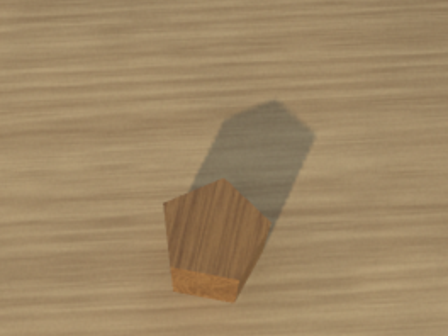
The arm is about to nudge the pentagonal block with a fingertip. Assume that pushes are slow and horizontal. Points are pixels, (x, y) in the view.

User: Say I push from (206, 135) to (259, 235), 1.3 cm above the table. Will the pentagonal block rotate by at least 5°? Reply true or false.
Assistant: true
